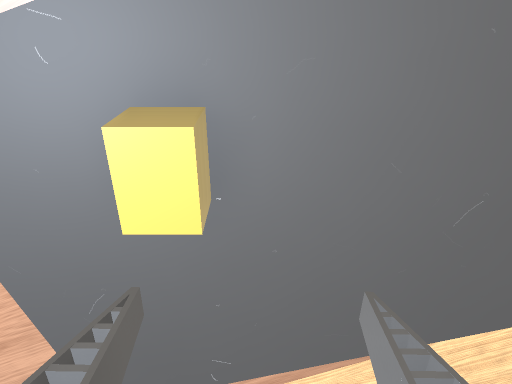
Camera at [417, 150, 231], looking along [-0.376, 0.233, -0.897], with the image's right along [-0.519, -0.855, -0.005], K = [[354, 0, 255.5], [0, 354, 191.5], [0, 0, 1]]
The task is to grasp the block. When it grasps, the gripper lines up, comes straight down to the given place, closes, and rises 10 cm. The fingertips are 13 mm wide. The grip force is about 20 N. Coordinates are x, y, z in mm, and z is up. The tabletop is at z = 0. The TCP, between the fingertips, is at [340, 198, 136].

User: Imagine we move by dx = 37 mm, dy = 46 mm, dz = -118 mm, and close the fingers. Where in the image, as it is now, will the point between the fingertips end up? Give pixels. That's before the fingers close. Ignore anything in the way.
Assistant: [163, 161]

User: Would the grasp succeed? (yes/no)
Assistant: yes

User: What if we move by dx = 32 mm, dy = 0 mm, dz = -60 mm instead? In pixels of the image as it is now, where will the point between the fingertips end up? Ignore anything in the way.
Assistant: [218, 167]

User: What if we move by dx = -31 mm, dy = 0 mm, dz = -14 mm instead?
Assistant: [290, 326]

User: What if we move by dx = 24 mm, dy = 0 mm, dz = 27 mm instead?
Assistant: [201, 316]

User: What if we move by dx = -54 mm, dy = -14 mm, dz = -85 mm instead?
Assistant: [319, 252]
